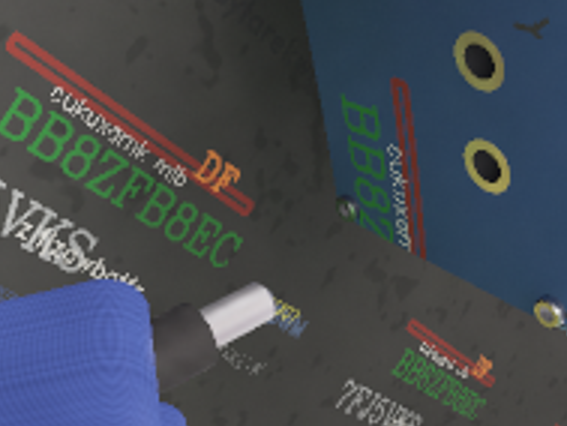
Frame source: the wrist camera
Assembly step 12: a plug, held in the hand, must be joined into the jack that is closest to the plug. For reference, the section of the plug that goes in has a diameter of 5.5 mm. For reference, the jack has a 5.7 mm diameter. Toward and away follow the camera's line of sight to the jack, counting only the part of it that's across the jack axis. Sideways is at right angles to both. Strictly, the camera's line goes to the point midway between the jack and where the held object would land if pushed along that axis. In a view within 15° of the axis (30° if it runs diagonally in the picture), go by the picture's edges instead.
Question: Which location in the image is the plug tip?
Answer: (266, 298)
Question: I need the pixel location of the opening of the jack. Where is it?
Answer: (486, 166)
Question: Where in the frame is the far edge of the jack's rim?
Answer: (477, 173)
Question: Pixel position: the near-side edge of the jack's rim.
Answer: (496, 159)
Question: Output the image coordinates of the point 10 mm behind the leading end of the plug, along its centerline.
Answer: (204, 331)
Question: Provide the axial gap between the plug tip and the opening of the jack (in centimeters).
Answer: 4.2
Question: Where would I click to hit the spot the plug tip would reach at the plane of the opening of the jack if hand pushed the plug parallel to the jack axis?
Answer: (468, 154)
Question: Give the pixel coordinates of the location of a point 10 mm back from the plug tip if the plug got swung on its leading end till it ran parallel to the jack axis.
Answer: (206, 337)
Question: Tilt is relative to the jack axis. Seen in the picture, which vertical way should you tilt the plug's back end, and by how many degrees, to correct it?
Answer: Down, 5°
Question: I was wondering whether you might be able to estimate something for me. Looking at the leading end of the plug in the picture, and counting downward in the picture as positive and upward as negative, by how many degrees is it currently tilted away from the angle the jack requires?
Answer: +5°
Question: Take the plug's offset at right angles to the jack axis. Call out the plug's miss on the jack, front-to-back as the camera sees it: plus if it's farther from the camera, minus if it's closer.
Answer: +2 mm
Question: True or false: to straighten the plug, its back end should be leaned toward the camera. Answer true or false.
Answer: false
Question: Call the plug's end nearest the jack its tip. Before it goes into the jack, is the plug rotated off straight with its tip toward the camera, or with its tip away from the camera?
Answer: It's rotated with its tip away from the camera.
